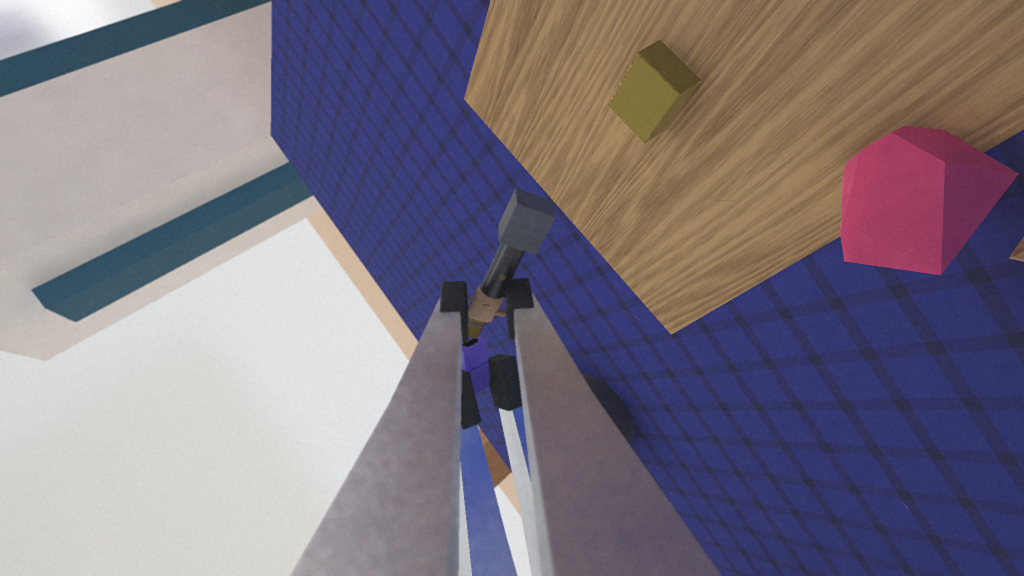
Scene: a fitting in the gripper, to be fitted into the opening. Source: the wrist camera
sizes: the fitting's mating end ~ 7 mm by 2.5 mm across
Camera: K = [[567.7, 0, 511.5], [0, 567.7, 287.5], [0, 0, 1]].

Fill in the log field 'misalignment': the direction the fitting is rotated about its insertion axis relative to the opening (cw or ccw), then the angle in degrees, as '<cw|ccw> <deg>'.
cw 35
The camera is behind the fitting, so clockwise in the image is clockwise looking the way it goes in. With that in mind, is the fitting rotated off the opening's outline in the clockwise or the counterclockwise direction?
It's rotated off in the clockwise direction.
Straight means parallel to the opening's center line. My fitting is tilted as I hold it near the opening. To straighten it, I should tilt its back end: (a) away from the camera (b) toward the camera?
a
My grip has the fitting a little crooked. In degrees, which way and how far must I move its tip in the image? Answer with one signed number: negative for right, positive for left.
-25°
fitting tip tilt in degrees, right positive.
-25
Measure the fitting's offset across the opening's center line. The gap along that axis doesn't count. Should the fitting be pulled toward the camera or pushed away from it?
pushed
